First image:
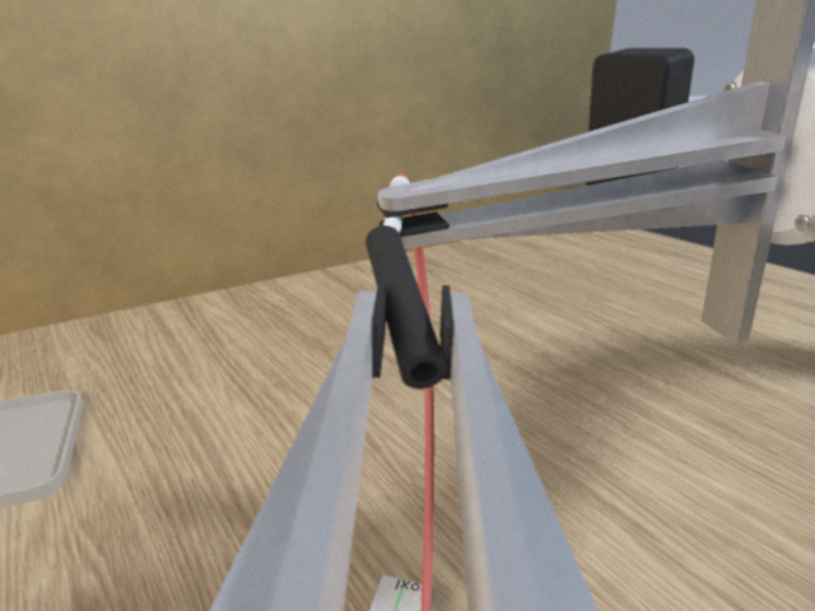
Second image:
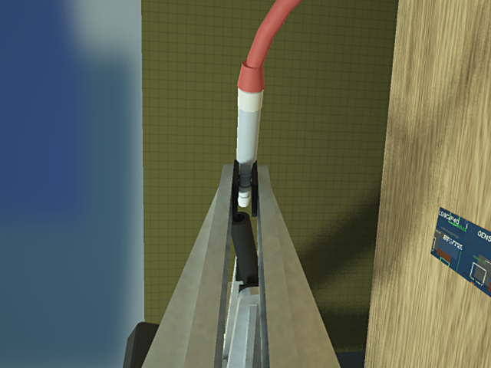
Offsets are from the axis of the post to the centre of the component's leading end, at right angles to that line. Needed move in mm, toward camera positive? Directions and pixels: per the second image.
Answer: 1.2 mm
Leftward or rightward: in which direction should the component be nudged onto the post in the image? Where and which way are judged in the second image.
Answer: Rightward
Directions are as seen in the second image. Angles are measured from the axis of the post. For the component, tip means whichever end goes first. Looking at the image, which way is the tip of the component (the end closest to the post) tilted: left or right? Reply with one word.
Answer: left
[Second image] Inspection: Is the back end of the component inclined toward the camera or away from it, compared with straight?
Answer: The back end is inclined 12° toward the camera.
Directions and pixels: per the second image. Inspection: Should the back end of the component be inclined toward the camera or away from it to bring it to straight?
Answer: The back end should be inclined 12° away from the camera.
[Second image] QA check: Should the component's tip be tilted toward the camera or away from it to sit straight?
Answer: The tip should be tilted 12° toward the camera.
